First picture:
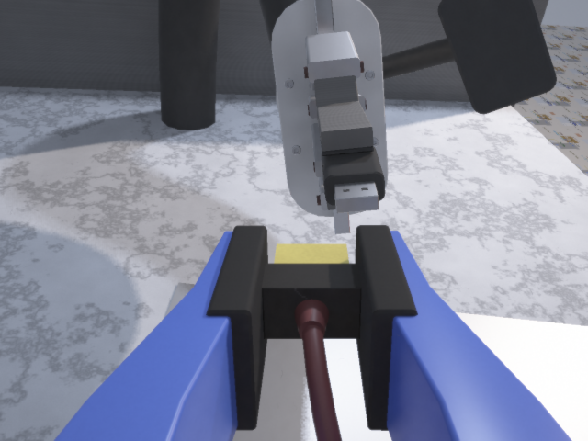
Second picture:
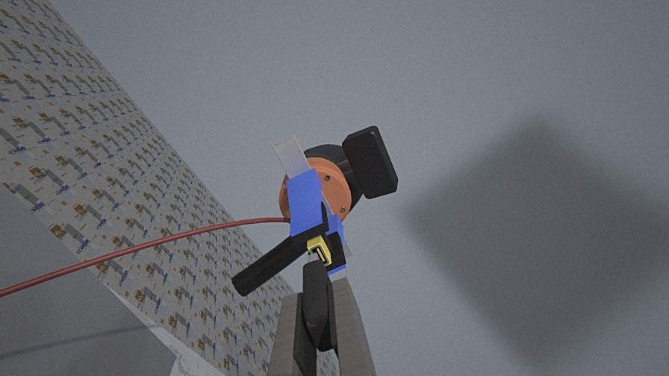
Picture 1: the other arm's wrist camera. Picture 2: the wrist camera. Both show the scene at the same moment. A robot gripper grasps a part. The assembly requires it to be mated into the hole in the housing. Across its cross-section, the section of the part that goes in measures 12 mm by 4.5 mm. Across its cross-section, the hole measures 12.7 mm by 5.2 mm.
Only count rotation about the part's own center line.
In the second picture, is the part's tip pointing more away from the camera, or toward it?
away
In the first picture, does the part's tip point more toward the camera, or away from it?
toward
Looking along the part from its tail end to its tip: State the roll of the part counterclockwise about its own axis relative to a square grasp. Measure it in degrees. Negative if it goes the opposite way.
0
